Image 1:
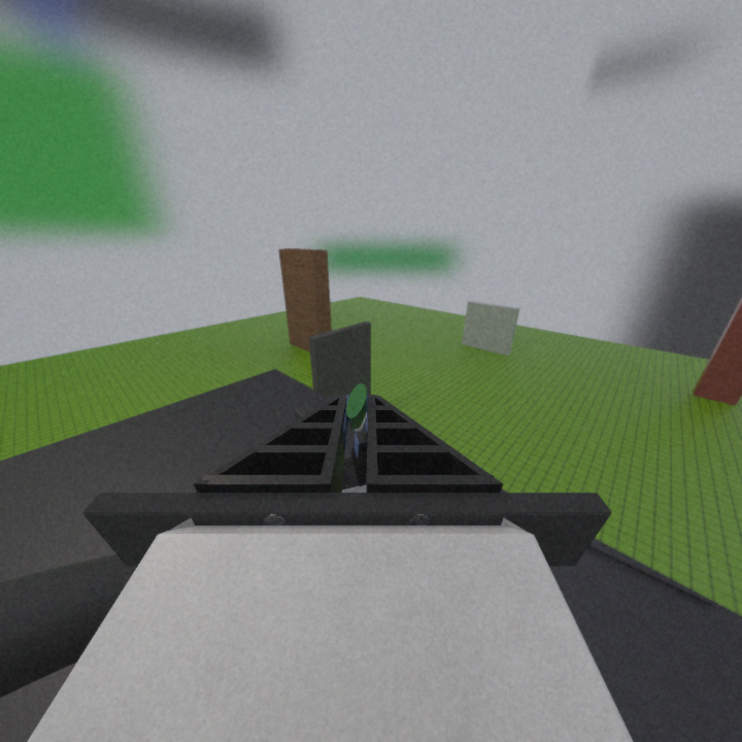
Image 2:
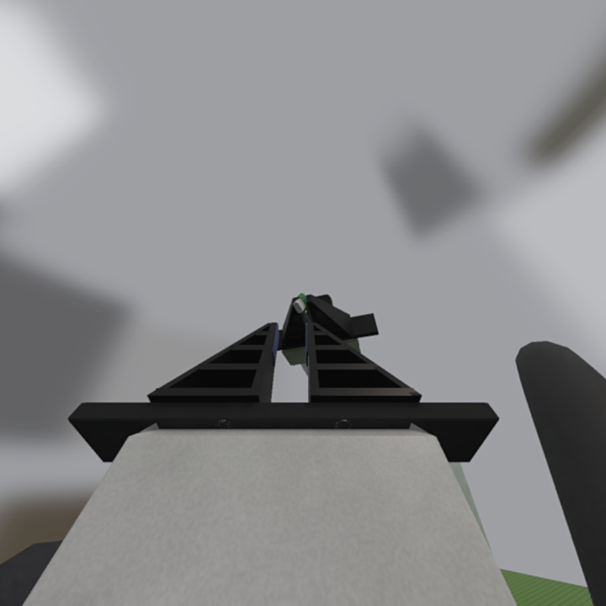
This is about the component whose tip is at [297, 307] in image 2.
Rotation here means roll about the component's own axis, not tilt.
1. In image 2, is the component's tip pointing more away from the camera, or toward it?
toward

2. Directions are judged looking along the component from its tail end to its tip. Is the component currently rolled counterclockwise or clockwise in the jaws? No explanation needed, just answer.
clockwise

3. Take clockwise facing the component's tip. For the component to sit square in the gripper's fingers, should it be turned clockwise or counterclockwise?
clockwise
